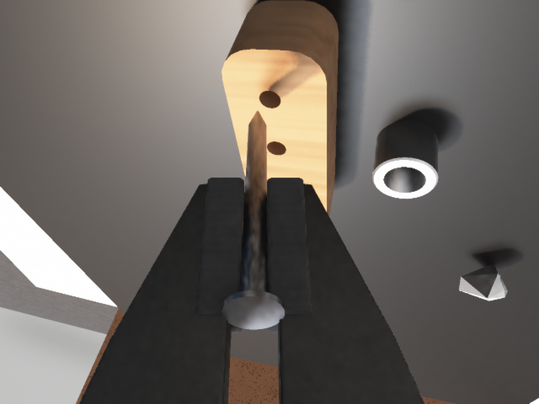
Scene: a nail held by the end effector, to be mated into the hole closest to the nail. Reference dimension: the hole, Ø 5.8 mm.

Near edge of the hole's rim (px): (272, 91)
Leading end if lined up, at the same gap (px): (267, 107)

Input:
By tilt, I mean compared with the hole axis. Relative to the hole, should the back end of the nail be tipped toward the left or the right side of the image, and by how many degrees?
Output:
Toward the left side, 10 degrees

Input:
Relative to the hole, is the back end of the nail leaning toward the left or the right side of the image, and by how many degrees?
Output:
Toward the right side, 10 degrees

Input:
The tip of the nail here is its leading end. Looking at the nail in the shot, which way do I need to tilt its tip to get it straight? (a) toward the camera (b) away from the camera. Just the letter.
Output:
a

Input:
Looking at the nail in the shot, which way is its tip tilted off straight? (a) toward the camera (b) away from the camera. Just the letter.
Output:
b
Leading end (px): (257, 111)
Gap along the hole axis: 0.30 cm
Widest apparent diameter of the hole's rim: 22 px
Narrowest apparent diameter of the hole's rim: 17 px
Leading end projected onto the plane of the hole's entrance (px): (260, 104)
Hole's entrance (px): (270, 99)

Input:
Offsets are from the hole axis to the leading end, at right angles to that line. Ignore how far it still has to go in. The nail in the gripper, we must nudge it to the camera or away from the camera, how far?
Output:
To the camera, 2.6 mm.

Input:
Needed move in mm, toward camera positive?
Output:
2.6 mm
